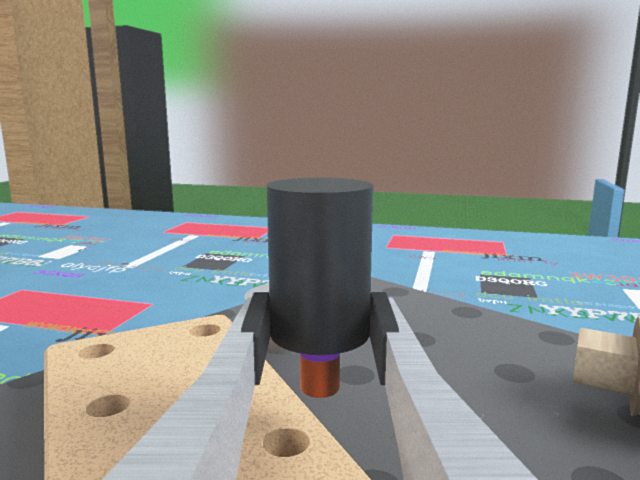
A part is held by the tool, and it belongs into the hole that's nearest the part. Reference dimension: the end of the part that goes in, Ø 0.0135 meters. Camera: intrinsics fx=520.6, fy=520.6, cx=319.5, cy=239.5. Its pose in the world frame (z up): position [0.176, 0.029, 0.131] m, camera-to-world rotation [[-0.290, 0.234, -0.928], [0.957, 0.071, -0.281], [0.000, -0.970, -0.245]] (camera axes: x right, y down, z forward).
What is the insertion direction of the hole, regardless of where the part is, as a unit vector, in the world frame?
[0.00, 0.00, -1.00]
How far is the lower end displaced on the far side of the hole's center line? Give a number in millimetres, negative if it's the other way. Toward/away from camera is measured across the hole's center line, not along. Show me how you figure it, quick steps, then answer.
Lower end at (319, 387), hole at (286, 441)
Gap along the axis ≈ 15.9 mm
Pushed straight in, it lands at (319, 428)
Its miss has a component of 11.8 px away from the camera
Scale that way ≈ 1.78 px/mm
Offset = 11.8 / 1.78 = 6.6 mm
Answer: +6.6
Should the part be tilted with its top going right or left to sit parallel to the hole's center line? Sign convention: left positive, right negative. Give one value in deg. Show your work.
Lower end at (319, 387)
50 mm back along its center line: (319, 245)
If it were straight, that would be at (319, 245)
The difference has a component of 0.0 px right
At about 3.15 px/mm, that's 0.0 / 3.15 = 0.0 mm
Its top leans asin(0.0 / 50) = 0° that way
Answer: 0
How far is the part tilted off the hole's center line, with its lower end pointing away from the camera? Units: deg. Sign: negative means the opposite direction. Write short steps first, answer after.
If it were straight, the part would be seen about 60° from end-on
It's seen about 60° from end-on
Its top leans 60 - 60 = 0°
Answer: 0
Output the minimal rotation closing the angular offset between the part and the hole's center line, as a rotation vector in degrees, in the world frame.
[0, 0, 0]
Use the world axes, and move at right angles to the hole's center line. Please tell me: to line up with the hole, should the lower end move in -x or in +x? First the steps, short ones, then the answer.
Move right ≈ -11.6 mm, along [-0.32, 0.95, 0.00]
Move away from the camera ≈ -6.6 mm, along [-0.95, -0.32, 0.00]
x: -11.6 × -0.32 + -6.6 × -0.95 = 10.0 mm
Answer: +x
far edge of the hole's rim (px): (286, 427)
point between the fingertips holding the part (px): (319, 313)
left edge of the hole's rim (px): (263, 442)
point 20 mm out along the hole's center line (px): (285, 387)
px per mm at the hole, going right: 3.0
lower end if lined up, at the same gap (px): (285, 399)
